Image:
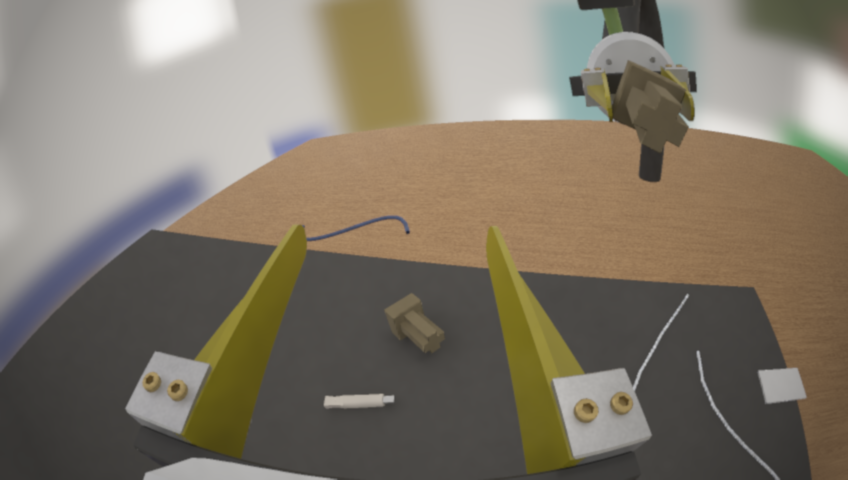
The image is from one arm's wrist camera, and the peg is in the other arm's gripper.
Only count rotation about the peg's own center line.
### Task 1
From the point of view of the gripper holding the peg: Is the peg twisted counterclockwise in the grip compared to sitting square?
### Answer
Yes
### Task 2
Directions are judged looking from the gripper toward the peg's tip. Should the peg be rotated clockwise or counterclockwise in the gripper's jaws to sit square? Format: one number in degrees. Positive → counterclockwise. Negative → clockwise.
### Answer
-27
